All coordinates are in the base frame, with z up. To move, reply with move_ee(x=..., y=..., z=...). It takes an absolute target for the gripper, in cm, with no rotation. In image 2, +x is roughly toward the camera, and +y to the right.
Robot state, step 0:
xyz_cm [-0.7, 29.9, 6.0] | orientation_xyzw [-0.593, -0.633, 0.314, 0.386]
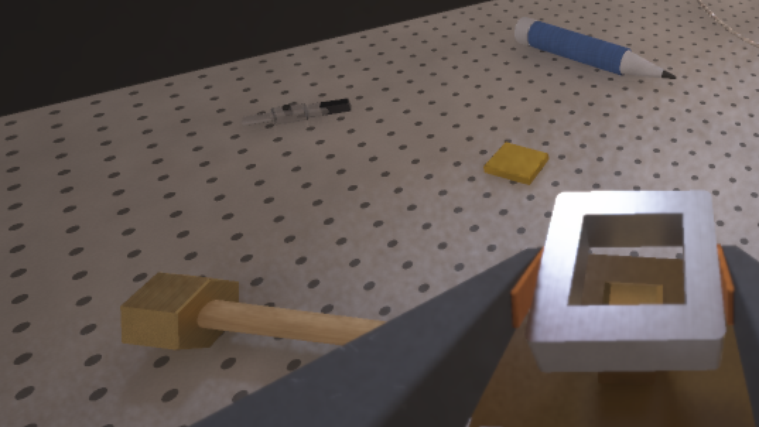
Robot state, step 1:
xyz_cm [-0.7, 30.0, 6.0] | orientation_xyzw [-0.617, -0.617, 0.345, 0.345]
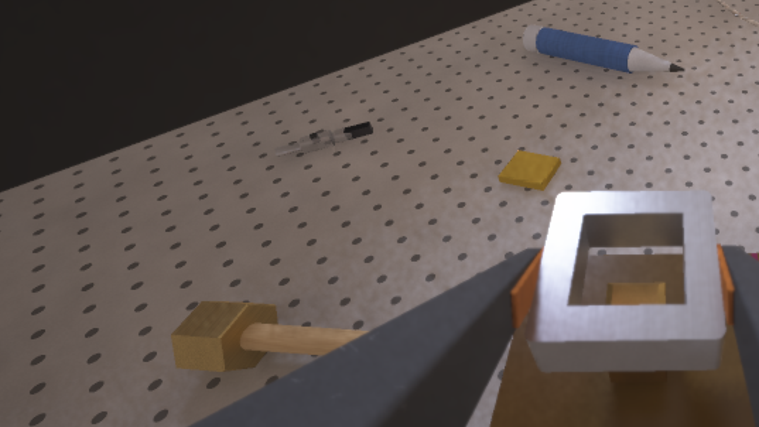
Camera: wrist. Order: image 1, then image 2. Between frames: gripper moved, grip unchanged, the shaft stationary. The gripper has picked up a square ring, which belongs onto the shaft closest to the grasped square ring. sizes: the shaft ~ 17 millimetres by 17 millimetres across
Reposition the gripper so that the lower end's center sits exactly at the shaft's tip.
move_ee(x=-0.5, y=30.0, z=5.6)

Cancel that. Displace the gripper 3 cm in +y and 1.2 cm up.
move_ee(x=-0.7, y=33.0, z=7.2)
